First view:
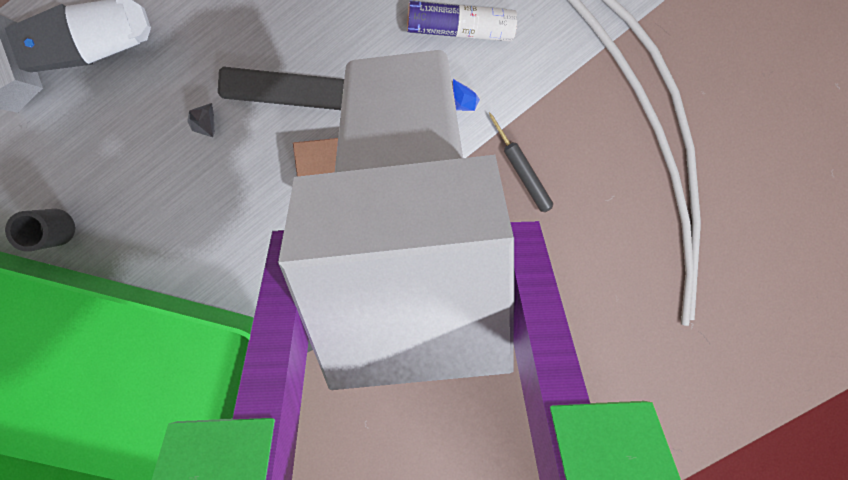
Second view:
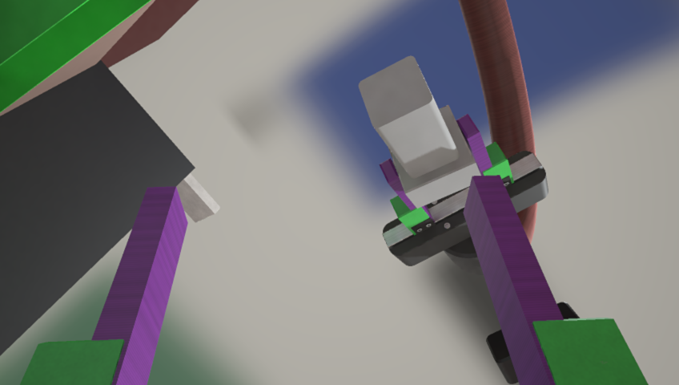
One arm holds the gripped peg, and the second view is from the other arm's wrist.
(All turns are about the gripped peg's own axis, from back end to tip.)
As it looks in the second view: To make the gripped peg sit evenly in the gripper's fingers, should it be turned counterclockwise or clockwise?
Counterclockwise
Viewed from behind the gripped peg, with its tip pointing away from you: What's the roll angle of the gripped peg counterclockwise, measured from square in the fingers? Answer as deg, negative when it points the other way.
5.6
